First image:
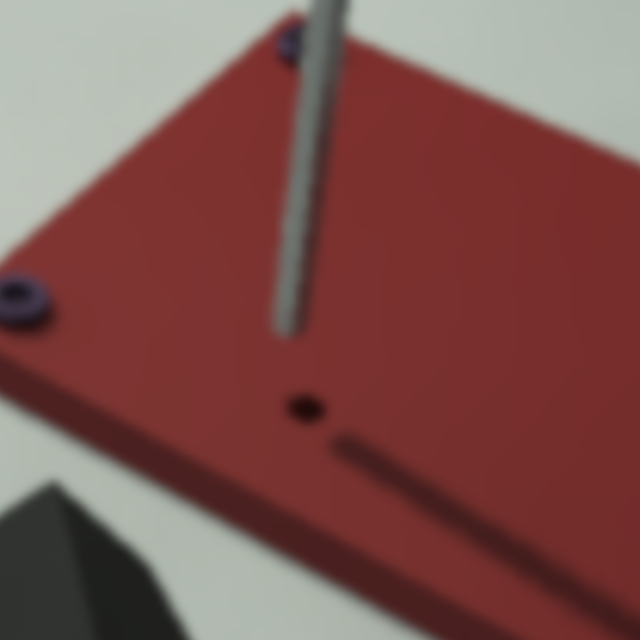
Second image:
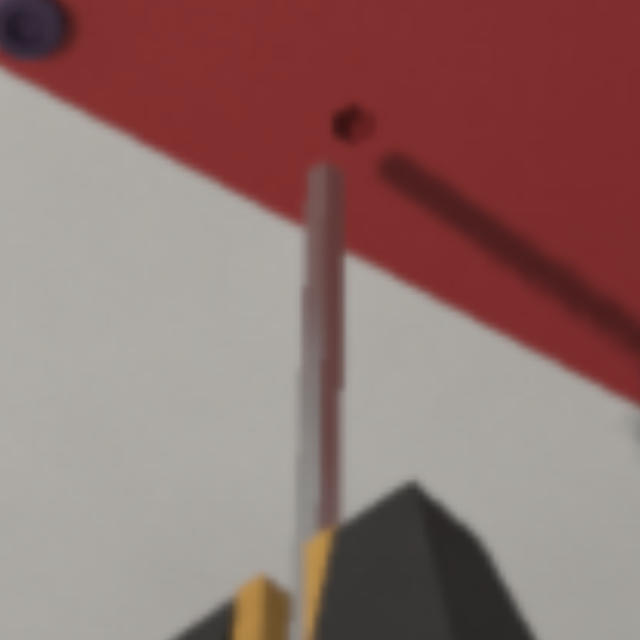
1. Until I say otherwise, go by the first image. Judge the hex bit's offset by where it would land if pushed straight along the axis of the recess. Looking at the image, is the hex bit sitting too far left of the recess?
Yes
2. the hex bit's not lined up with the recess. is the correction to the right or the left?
to the right
